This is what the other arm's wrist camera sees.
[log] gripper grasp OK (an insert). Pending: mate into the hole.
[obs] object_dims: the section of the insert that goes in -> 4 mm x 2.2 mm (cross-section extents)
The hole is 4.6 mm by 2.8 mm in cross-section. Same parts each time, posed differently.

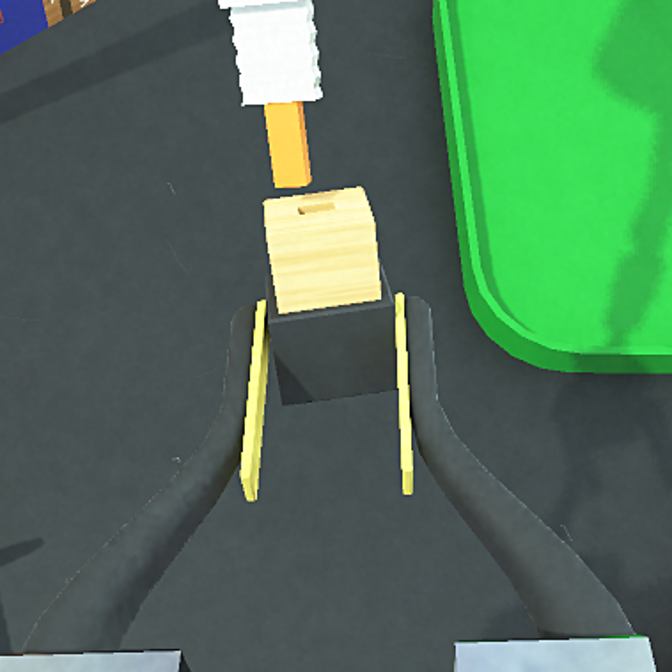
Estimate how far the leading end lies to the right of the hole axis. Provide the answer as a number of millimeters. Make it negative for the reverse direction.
-2.4

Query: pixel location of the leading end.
(293, 185)

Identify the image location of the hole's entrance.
(316, 208)

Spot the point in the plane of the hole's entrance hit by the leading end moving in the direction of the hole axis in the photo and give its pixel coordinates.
(296, 210)

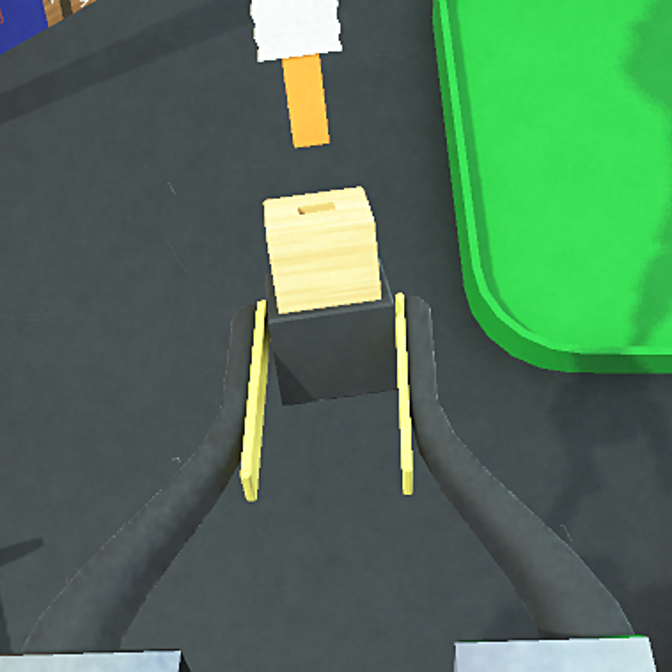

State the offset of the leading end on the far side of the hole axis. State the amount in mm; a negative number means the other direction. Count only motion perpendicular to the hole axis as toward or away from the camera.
-3.9

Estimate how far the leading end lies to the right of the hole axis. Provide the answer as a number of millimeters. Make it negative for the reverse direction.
0.4

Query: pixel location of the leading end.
(311, 142)

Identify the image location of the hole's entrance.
(316, 208)

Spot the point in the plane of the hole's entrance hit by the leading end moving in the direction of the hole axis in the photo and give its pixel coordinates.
(320, 219)

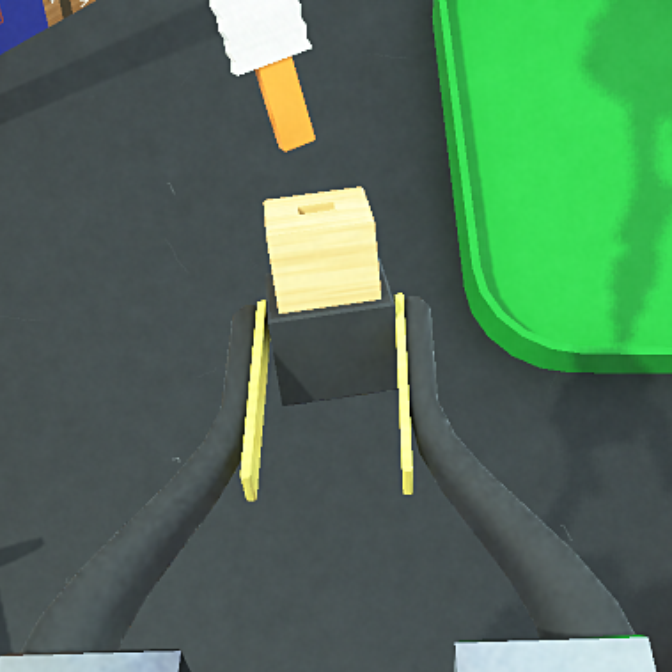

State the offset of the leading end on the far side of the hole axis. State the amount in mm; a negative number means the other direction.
-0.1

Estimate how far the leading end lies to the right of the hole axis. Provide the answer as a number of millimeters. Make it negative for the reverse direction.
-1.3

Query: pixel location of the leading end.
(297, 144)

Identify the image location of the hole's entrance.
(316, 208)

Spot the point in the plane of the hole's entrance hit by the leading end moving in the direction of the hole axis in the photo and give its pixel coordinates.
(306, 209)

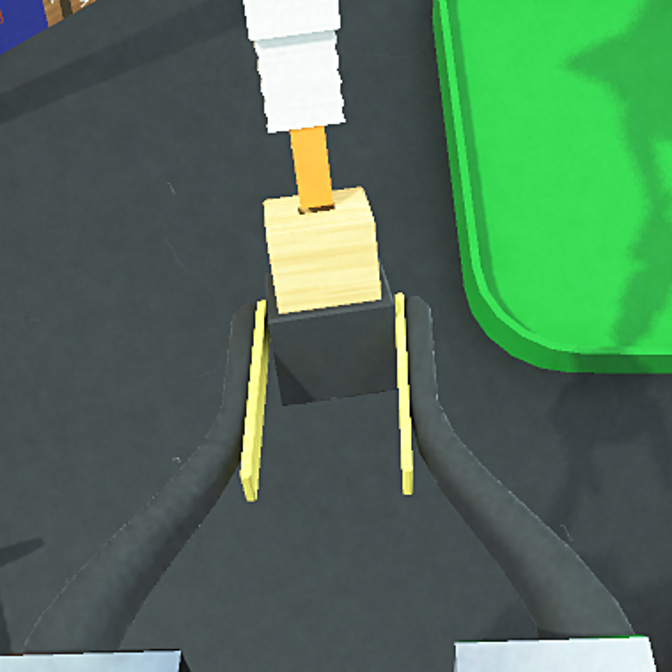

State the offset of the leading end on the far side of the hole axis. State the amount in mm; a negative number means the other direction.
0.2

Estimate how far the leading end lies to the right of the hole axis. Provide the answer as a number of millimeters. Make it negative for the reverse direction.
0.1

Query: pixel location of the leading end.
(316, 203)

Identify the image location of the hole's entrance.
(316, 208)

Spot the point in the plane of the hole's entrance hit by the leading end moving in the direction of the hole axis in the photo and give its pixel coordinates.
(316, 207)

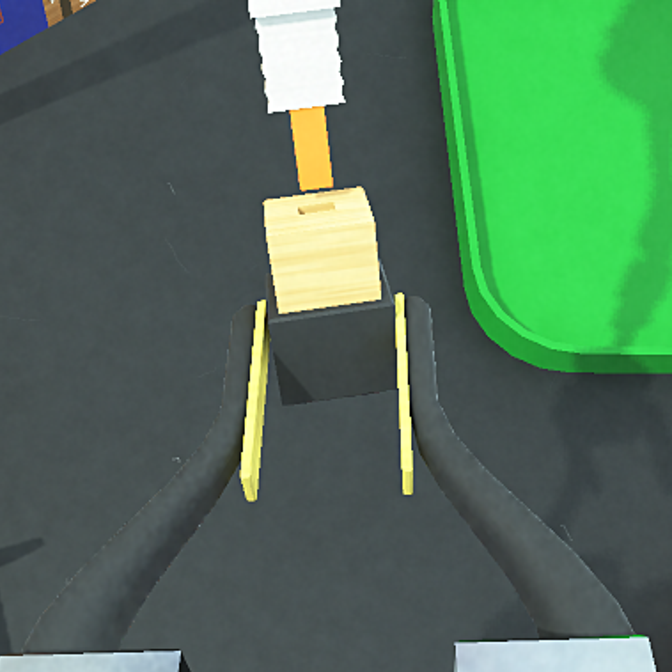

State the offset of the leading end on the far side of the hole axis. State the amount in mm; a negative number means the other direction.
1.9

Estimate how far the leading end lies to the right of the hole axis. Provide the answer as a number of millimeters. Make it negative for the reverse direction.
0.3

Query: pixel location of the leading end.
(316, 186)

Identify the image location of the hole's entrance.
(316, 208)

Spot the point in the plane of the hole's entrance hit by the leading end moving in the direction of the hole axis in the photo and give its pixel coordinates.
(318, 202)

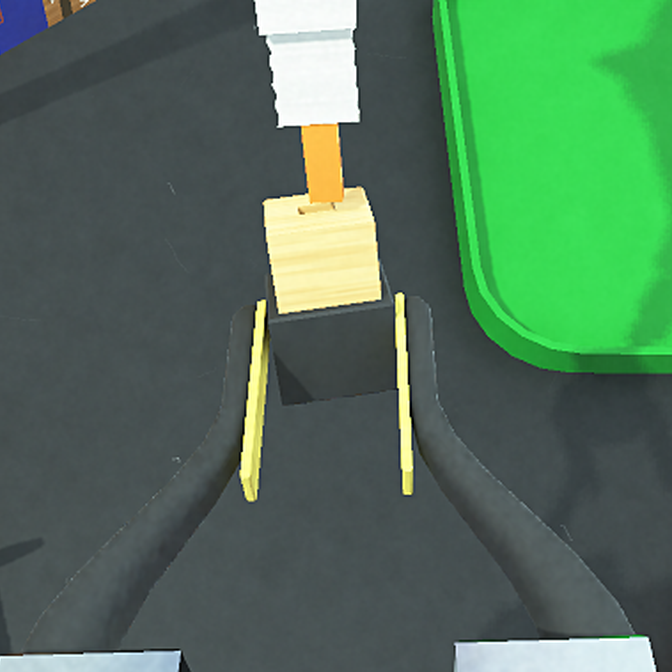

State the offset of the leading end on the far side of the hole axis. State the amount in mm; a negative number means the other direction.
-3.0

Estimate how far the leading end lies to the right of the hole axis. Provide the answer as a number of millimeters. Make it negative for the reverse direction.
1.4

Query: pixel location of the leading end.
(327, 198)

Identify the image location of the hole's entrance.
(316, 208)

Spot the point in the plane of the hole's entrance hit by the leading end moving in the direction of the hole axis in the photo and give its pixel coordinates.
(329, 215)

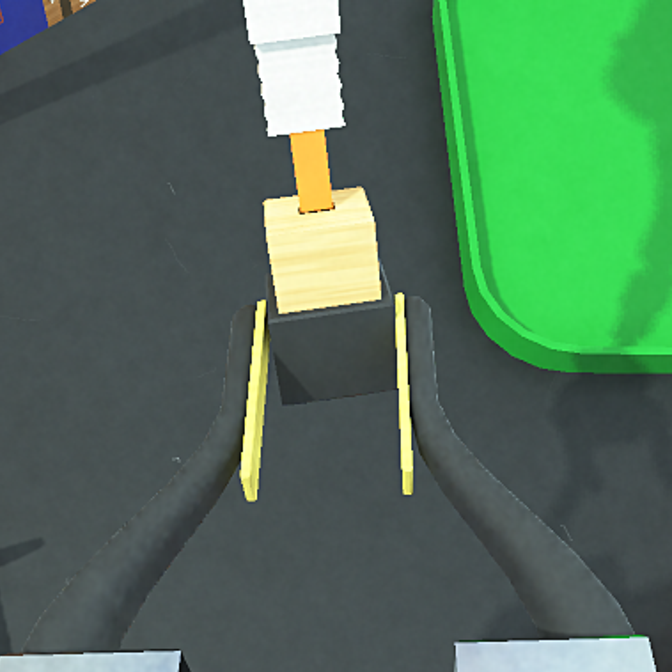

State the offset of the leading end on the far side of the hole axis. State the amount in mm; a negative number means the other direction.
0.0

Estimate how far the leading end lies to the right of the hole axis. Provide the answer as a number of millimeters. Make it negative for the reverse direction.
0.0

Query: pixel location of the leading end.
(316, 207)

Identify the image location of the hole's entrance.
(316, 208)

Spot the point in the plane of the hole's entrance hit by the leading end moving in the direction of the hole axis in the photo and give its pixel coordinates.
(316, 208)
